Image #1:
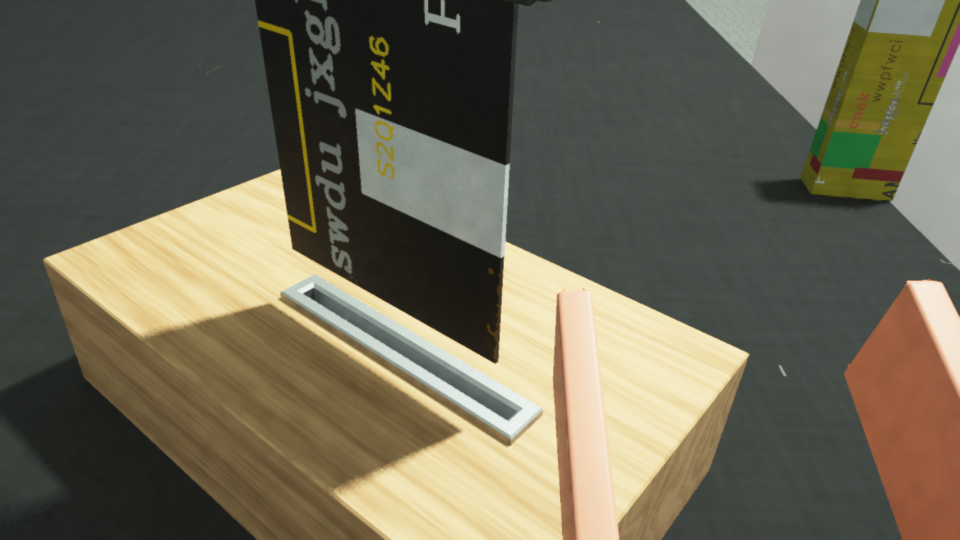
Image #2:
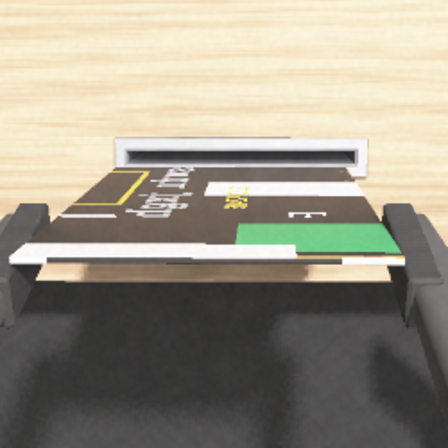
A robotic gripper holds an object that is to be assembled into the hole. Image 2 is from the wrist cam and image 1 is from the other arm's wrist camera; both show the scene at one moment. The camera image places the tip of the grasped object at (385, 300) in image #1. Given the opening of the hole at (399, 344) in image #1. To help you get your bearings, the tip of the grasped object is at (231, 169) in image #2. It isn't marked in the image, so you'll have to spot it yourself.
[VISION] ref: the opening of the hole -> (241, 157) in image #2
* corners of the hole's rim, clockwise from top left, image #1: (301, 290), (313, 284), (518, 408), (507, 417)
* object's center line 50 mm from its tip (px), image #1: (368, 34)
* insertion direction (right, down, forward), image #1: [-0.05, 0.83, 0.56]
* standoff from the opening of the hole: 10.4 mm
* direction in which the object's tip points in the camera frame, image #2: [0.01, -0.20, 0.98]
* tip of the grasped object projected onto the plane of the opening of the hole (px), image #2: (232, 164)
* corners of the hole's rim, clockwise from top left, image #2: (127, 151), (355, 151), (355, 164), (127, 163)
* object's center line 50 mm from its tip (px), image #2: (220, 210)
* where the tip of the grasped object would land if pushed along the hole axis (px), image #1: (386, 343)
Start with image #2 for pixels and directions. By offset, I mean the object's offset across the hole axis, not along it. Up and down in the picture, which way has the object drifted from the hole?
Down
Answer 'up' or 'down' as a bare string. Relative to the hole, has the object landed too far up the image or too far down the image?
down
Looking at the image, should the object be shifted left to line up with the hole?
No
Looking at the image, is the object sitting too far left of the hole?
Yes
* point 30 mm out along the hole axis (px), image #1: (397, 211)
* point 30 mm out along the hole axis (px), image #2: (238, 172)
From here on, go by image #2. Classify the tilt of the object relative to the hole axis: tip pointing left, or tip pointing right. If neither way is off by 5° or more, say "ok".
ok
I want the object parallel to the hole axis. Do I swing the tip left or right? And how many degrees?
left, 1°
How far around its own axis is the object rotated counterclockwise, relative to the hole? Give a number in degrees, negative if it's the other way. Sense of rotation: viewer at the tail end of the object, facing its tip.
0
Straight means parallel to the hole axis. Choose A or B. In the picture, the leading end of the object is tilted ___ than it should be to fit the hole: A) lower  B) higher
B
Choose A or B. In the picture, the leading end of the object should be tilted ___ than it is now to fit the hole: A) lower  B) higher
A
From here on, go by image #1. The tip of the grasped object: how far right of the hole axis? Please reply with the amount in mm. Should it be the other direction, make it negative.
-2.7
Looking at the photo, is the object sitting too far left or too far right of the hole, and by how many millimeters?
Too far left, 2.7 mm
